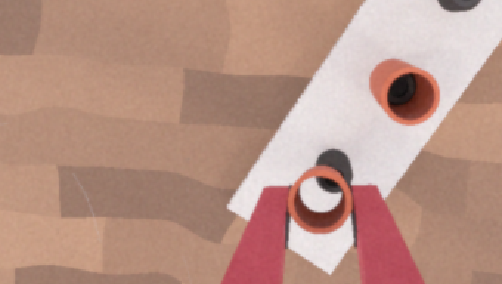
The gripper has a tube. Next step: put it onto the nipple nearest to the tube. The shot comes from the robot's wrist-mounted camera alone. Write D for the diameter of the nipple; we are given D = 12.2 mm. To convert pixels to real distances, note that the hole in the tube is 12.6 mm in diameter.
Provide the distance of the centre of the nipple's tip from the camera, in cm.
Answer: 19.1 cm
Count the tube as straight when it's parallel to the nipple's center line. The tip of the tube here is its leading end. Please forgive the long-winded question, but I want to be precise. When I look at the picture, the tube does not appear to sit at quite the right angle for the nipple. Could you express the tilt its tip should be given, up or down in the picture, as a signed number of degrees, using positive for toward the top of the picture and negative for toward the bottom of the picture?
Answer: +12°
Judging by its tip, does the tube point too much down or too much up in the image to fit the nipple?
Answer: down
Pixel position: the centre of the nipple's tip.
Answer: (334, 178)
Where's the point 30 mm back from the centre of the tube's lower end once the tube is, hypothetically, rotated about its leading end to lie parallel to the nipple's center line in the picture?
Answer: (321, 222)
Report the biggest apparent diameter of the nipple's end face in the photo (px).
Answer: 30 px
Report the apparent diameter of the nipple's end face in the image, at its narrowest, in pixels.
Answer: 29 px
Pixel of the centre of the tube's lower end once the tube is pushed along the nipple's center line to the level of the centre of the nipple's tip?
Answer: (320, 186)
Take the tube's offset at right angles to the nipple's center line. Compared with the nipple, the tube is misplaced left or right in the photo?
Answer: Left
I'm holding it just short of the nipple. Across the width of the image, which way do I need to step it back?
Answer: To the right.
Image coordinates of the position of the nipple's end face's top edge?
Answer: (334, 163)
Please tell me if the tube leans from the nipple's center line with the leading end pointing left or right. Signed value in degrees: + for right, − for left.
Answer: 1
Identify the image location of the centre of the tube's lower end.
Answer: (320, 190)
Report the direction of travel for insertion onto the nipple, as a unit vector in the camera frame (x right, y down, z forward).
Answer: [0.03, -0.19, 0.98]
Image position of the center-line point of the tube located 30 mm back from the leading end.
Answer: (320, 199)
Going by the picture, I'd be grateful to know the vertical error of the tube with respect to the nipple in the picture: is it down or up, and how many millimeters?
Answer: Down, 2.7 mm
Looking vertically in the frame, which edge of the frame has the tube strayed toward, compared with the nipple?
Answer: The bottom edge
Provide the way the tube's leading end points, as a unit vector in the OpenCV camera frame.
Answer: [0.04, 0.01, 1.00]
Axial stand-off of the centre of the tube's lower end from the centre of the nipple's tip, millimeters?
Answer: Hard to tell when looking along the axis: about 0 to 8 mm. A side view would settle it.
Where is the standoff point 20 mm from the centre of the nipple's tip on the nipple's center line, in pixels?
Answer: (336, 195)
